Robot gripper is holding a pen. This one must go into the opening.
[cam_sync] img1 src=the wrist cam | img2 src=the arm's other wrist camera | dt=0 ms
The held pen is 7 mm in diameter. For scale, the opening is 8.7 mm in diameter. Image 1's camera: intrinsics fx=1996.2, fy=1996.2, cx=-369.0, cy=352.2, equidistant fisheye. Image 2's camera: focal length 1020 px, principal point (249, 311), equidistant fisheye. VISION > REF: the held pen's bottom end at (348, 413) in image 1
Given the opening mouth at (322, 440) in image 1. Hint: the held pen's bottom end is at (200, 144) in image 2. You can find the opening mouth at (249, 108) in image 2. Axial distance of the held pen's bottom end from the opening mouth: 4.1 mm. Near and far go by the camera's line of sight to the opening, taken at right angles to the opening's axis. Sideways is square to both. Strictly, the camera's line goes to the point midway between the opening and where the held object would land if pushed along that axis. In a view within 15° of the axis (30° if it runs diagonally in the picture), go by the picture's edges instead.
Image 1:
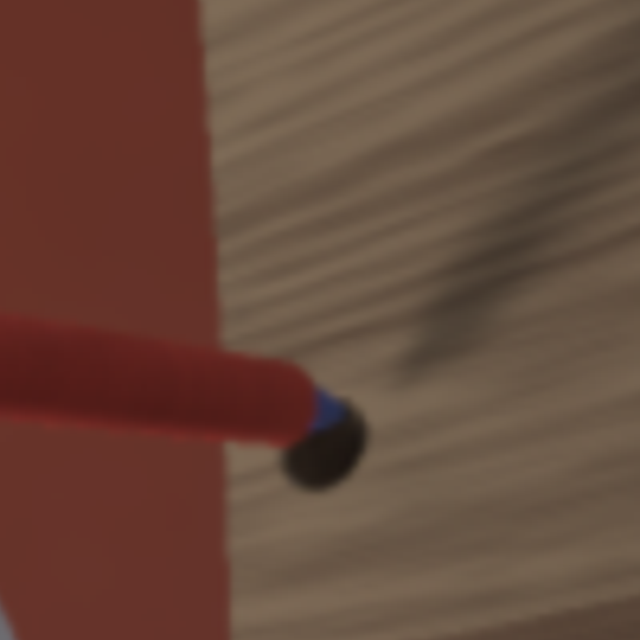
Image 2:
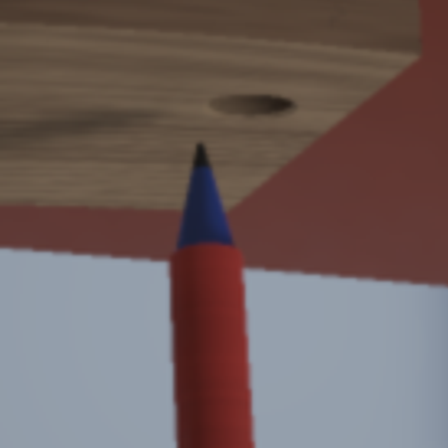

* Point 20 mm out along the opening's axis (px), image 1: (200, 370)
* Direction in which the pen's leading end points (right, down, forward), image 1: [0.75, 0.09, 0.66]
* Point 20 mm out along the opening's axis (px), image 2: (250, 304)
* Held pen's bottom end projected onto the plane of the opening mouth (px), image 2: (200, 104)
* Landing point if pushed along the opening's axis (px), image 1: (371, 427)
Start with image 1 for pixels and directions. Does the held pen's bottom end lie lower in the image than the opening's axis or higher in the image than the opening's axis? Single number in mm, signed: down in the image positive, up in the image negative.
-3.2
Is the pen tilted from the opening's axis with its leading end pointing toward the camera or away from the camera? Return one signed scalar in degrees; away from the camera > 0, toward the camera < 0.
9
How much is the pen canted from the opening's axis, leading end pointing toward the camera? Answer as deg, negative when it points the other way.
-9
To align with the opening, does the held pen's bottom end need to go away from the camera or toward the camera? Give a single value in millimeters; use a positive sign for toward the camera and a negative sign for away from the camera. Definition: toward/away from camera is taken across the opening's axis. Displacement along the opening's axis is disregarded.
-3.9
